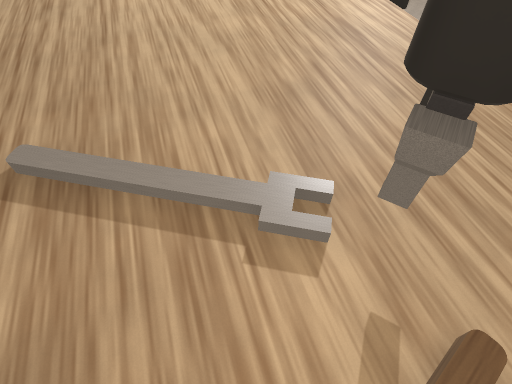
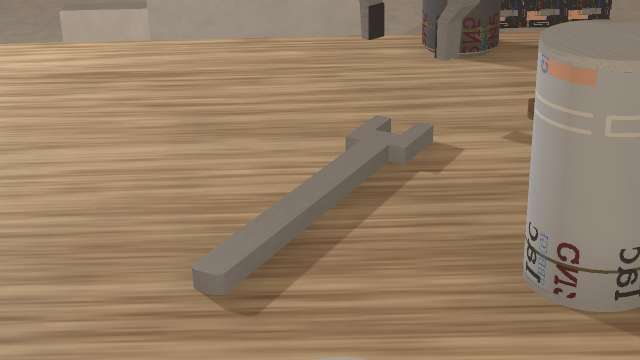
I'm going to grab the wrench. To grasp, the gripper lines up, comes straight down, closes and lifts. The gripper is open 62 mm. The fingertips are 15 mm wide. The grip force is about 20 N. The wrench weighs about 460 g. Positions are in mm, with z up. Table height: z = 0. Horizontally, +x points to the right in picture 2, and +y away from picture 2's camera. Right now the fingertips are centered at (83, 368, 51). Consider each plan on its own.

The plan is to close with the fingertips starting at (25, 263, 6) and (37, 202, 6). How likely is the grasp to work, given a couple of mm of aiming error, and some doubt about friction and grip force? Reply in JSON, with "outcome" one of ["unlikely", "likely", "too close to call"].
{"outcome": "too close to call"}

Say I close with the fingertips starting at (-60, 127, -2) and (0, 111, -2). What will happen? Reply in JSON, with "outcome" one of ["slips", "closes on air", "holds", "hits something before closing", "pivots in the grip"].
{"outcome": "hits something before closing"}

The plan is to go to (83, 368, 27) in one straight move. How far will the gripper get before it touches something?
All the way
